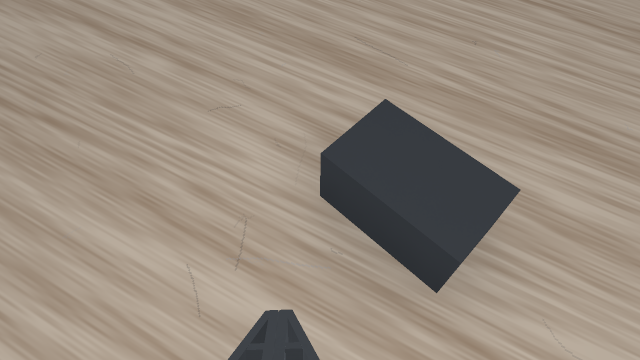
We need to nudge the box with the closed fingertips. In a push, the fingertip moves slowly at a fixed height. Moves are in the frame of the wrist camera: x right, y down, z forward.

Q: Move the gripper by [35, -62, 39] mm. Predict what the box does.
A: It slides, and turns clockwise by about 40° (seen from above).

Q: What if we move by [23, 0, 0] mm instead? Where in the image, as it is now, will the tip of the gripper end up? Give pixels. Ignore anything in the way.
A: [351, 322]
